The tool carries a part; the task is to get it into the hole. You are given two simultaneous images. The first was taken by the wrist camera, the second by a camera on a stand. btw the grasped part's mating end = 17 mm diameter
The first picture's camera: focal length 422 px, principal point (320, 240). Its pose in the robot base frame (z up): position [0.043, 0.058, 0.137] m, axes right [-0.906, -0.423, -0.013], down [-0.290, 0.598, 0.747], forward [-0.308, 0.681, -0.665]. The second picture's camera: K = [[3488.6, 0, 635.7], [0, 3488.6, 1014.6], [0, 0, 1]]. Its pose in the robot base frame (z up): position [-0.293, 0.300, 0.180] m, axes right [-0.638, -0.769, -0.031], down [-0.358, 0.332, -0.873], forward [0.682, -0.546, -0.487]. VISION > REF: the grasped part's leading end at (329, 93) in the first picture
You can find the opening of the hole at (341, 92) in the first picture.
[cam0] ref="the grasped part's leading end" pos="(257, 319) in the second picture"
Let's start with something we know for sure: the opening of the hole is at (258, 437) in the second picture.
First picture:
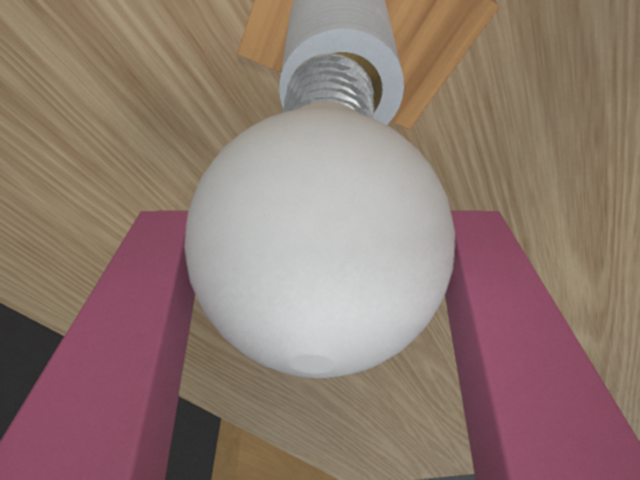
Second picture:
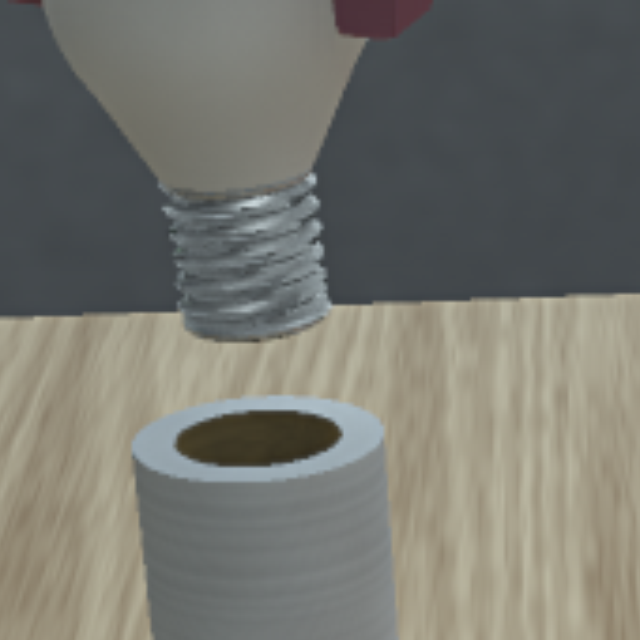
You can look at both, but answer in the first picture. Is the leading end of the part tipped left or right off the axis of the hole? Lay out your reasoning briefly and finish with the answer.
Leading end at (329, 93)
50 mm back along its center line: (314, 319)
If it were straight, that would be at (331, 313)
The difference has a component of 16.7 px left
At about 8.43 px/mm, that's 16.7 / 8.43 = 2.0 mm
Its tail end leans asin(2.0 / 50) = 2° that way, so its leading end points right
Answer: right

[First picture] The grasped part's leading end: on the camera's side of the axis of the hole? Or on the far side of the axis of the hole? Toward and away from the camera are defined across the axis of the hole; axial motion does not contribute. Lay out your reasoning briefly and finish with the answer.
The first picture: leading end at (329, 93), hole at (341, 92)
The second picture: leading end at (257, 319), hole at (258, 437)
Let g be the gap along the axis, d the offset away from the first picture's camera, and s the offset to the right in the first picture
s ≈ -2.4 mm
In the first picture it looks -0.1 mm out along the axis: 0.49 g + 0.87 d + 0.02 s = -0.1
In the second picture it looks 12.8 mm out along the axis: 0.94 g - 0.29 d - 0.16 s = 12.8
Solving: g = 11.2 mm, d = -6.4 mm
Answer: camera's side

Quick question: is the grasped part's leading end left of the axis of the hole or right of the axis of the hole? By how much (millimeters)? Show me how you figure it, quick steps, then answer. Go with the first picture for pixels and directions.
Leading end at (329, 93), hole at (341, 92)
Gap along the axis ≈ 11.2 mm
Pushed straight in, it lands at (329, 66)
Its miss has a component of 10.9 px left
Scale that way ≈ 4.57 px/mm
Offset = 10.9 / 4.57 = 2.4 mm
Answer: left, 2.4 mm

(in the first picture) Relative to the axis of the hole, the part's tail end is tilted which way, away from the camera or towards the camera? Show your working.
Leading end at (329, 93)
50 mm back along its center line: (314, 319)
If it were straight, that would be at (331, 313)
The difference has a component of 6.0 px away from the camera
At about 4.48 px/mm, that's 6.0 / 4.48 = 1.3 mm
Its tail end leans asin(1.3 / 50) = 1° that way, so its leading end points towards the camera
Answer: away

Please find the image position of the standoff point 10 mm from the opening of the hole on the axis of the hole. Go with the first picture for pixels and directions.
(342, 117)

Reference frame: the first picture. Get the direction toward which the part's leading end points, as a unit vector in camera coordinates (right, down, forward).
[0.05, -0.77, 0.64]

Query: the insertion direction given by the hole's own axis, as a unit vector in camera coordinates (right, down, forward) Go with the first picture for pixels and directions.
[0.01, -0.75, 0.66]

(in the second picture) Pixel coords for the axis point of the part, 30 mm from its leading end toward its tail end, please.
(220, 47)

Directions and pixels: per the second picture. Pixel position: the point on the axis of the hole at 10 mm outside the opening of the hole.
(250, 350)

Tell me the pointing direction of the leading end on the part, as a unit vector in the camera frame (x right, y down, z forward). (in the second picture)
[0.08, 0.87, 0.49]

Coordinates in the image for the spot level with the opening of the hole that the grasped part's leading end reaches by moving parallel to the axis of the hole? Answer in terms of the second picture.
(265, 417)

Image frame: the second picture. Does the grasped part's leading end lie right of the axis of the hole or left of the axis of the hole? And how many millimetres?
right, 1.0 mm

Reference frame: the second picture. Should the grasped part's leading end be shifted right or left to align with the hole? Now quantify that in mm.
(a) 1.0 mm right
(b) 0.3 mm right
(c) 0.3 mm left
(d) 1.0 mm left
d
